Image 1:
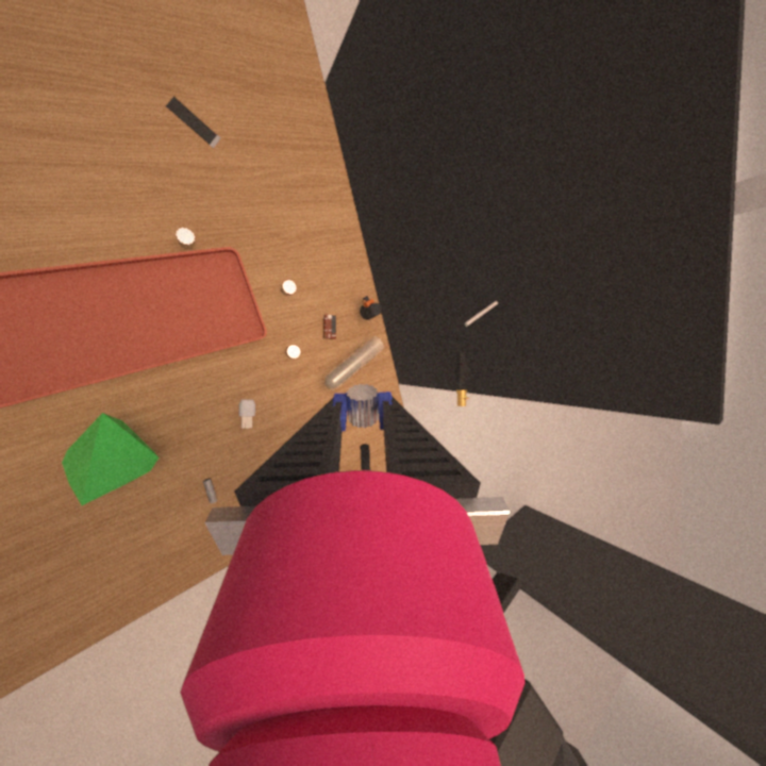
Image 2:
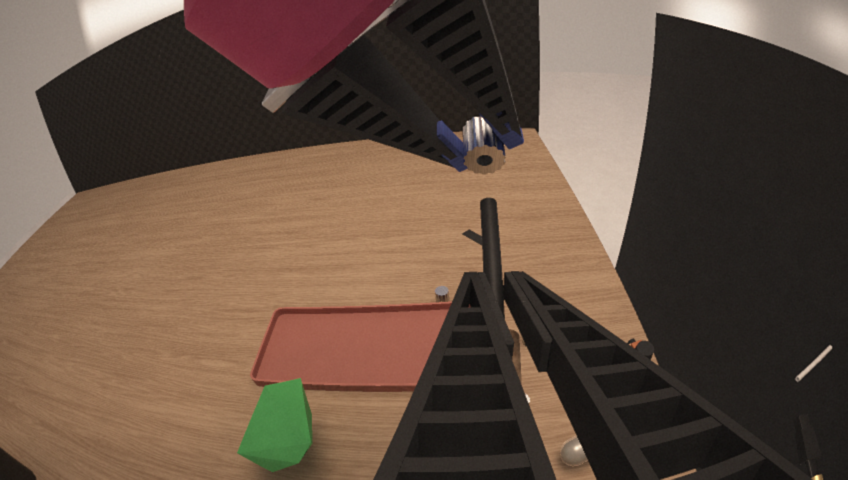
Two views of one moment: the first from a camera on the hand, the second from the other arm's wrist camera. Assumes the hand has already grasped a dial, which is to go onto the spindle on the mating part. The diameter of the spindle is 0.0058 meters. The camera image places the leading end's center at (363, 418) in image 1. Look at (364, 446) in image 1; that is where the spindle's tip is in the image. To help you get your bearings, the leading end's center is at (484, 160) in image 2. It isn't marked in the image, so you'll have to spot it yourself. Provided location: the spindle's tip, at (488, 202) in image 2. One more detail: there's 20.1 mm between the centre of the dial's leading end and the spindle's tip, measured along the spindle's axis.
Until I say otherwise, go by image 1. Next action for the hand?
It's lined up and straight, so push it straight on.
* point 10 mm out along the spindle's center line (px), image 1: (364, 433)
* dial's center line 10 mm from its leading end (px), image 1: (362, 403)
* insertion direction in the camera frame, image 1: [0.01, 0.86, 0.52]
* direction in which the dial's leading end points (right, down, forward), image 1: [0.01, 0.86, 0.52]
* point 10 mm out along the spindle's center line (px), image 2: (486, 180)
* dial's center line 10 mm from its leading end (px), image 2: (483, 142)
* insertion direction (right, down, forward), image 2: [-0.04, 0.85, -0.53]
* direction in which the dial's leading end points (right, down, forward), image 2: [-0.04, 0.85, -0.53]
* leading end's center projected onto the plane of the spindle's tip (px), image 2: (488, 202)
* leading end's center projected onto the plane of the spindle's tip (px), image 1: (364, 446)
